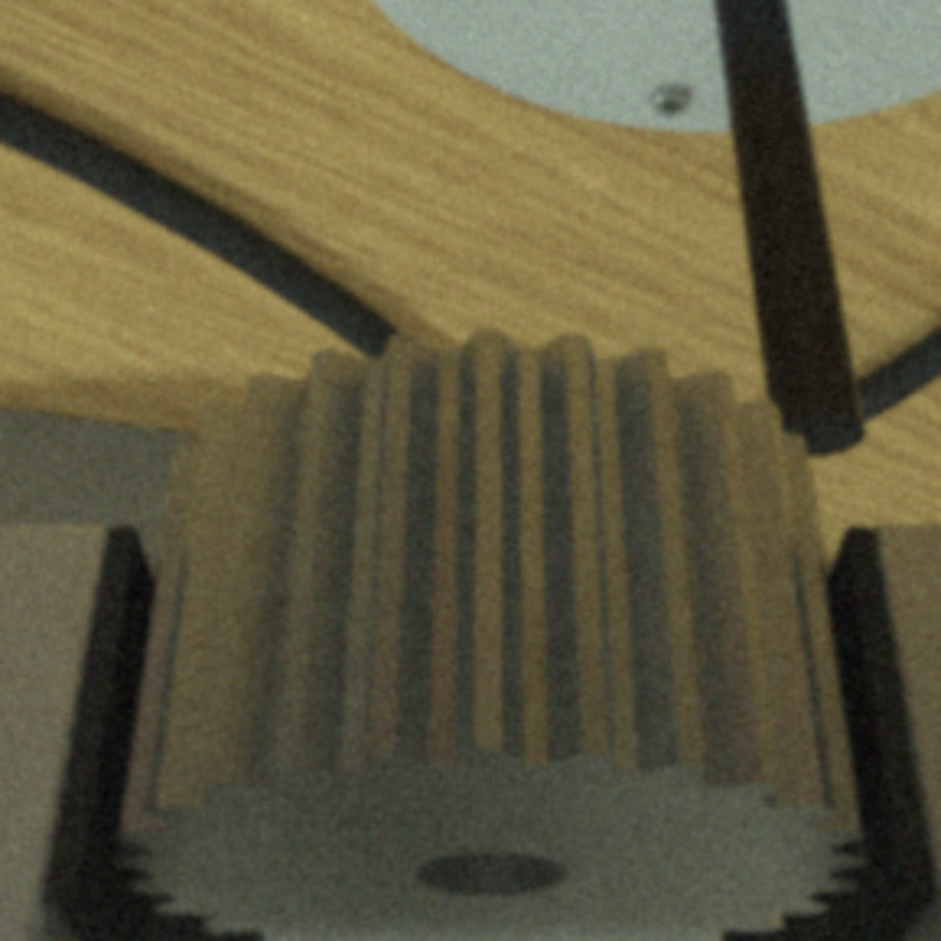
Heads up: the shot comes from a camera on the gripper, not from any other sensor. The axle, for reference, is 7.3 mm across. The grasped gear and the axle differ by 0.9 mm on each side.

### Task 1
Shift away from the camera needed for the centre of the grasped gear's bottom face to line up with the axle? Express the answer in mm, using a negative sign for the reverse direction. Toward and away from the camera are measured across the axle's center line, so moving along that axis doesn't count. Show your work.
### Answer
Leading end at x=491, y=492, axle at x=818, y=436
Gap along the axis ≈ 9.4 mm
Pushed straight on, it lands at x=491, y=365
Its miss has a component of 88.2 px nearer to the camera
Scale that way ≈ 6.31 px/mm
Offset = 88.2 / 6.31 = 14.0 mm
So: 14.0

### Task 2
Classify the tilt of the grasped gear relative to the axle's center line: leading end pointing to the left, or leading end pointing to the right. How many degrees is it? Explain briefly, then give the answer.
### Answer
Leading end at x=491, y=492
20 mm back along its center line: x=491, y=824
If it were straight, that would be at x=491, y=824
The difference has a component of 0.0 px to the right
At about 16.54 px/mm, that's 0.0 / 16.54 = 0.0 mm
Its back end leans asin(0.0 / 20) = 0° that way
So: 0°

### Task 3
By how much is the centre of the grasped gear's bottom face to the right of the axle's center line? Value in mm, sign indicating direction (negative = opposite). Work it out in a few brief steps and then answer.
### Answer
Leading end at x=491, y=492, axle at x=818, y=436
Gap along the axis ≈ 9.4 mm
Pushed straight on, it lands at x=491, y=365
Its miss has a component of 320.6 px to the left
Scale that way ≈ 13.16 px/mm
Offset = 320.6 / 13.16 = 24.4 mm
So: -24.4

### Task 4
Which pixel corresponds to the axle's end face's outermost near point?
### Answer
x=820, y=414

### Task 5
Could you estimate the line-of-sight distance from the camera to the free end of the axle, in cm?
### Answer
13.6 cm

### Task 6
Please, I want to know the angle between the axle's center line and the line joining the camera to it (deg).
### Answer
65

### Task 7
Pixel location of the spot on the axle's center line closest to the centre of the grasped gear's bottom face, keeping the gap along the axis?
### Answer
x=838, y=559

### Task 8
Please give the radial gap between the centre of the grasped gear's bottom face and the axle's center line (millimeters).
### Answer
28.1
